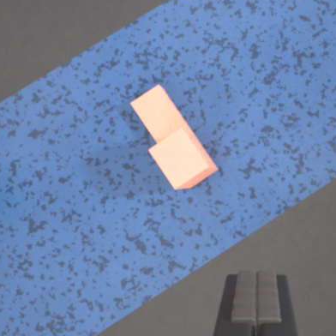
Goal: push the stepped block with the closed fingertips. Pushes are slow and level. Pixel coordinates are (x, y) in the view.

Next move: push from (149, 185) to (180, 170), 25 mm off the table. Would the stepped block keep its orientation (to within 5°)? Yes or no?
No
